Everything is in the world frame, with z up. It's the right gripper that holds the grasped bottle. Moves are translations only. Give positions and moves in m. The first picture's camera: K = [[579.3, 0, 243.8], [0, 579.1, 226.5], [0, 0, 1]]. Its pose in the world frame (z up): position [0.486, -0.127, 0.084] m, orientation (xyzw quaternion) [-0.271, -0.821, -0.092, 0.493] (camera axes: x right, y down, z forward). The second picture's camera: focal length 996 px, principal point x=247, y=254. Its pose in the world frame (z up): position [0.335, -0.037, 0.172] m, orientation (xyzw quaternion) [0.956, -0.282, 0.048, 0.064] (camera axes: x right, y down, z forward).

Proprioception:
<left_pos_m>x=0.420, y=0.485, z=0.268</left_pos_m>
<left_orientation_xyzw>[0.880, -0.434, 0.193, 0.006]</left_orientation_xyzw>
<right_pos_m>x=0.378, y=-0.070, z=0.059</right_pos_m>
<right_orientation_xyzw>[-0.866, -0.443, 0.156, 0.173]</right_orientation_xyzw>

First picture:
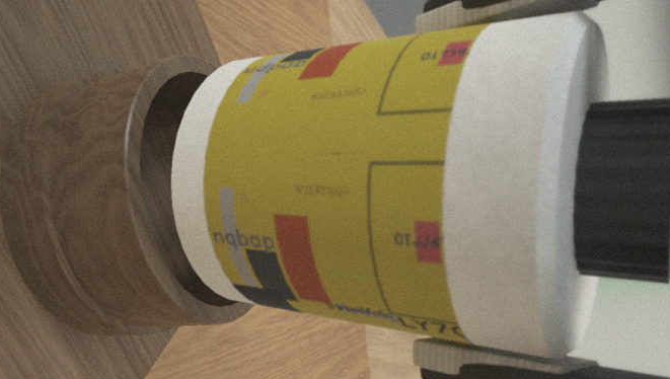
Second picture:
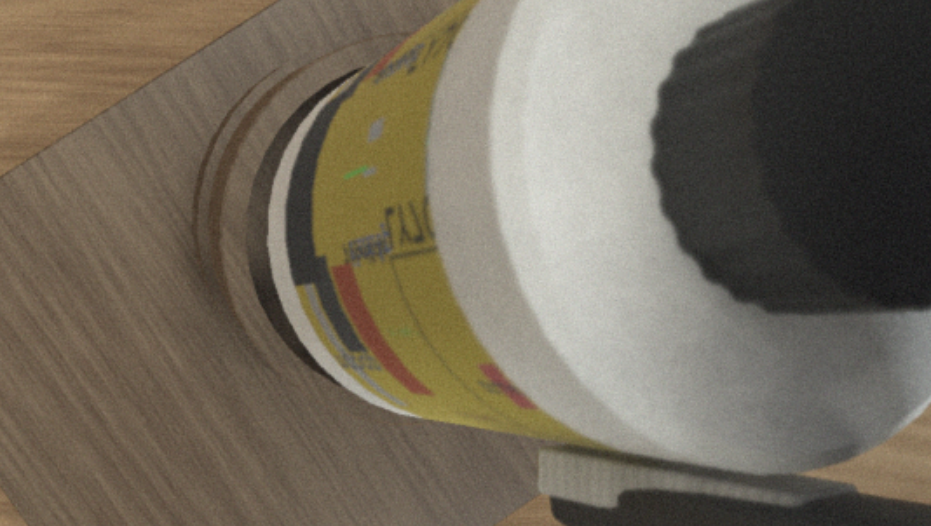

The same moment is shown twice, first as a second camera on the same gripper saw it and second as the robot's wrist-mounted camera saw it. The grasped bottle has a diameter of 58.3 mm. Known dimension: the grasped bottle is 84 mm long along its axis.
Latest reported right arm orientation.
[-0.866, -0.443, 0.156, 0.173]
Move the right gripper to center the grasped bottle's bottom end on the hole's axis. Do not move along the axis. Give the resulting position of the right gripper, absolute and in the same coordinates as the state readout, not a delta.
x=0.378, y=-0.070, z=0.059
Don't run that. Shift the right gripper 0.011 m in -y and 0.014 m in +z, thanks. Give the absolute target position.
x=0.378, y=-0.081, z=0.073
